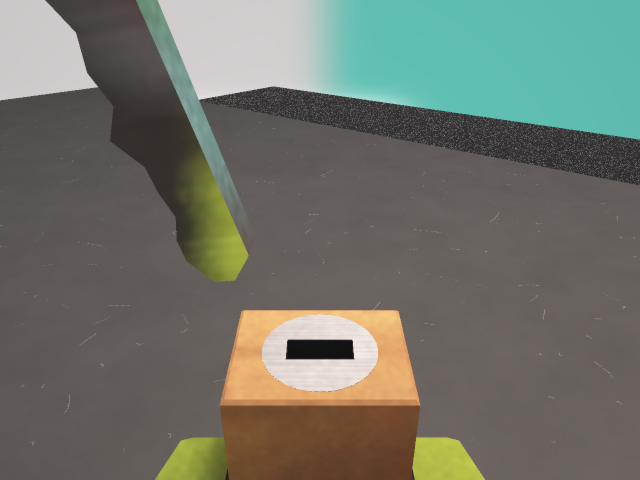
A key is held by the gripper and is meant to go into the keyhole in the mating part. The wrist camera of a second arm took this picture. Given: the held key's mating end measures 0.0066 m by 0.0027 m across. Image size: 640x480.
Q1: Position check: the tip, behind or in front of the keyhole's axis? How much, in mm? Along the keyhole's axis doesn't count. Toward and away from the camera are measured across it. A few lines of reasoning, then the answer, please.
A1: Tip at [228, 270], keyhole at [319, 349]
Gap along the axis ≈ 11.4 mm
Pushed straight in, it lands at [237, 363]
Its miss has a component of 8.2 px toward the viewer
Scale that way ≈ 6.24 px/mm
Offset = 8.2 / 6.24 = 1.3 mm
Final answer: In front, 1.3 mm
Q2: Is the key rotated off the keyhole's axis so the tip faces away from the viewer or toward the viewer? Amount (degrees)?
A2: Away, 14°
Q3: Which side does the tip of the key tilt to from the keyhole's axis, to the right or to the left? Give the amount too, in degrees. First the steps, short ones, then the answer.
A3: Tip at [228, 270]
20 mm back along its center line: [130, 72]
If it were straight, that would be at [205, 45]
The difference has a component of 67.7 px to the left
At about 14.16 px/mm, that's 67.7 / 14.16 = 4.8 mm
Its tail end leans asin(4.8 / 20) = 14° that way, so its tip points to the right
Final answer: Right, 14°
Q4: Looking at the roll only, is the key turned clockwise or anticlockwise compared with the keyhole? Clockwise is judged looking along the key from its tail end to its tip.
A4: Clockwise
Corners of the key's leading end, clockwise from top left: [221, 260], [241, 259], [235, 280], [214, 282]
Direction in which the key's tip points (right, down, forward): [0.21, 0.72, 0.66]
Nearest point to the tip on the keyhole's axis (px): [319, 258]
